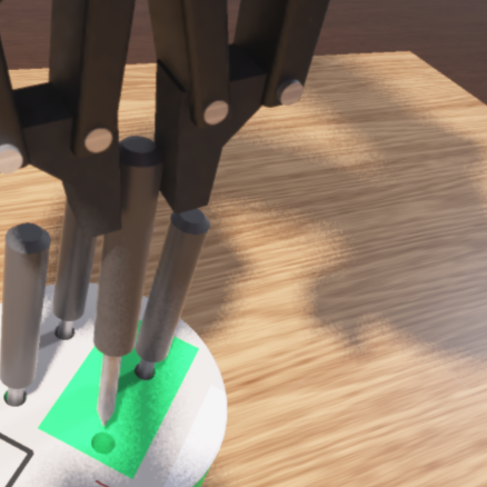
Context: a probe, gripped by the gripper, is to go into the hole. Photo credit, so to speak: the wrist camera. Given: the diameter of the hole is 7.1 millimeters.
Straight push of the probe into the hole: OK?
Not yet. Swing the probe's top 4.3° to the right and 3.1° nearer to the camera, pivoting on its tip. Move the probe 1.2 mm to the right and 0.9 mm further from the camera. Then guide it straight in.
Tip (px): [103, 424]
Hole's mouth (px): [103, 442]
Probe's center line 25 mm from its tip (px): [111, 365]
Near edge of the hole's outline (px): [100, 453]
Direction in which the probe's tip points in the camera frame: [-0.11, 0.78, 0.62]
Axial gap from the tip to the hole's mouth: 10.6 mm
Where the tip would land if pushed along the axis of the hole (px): [98, 444]
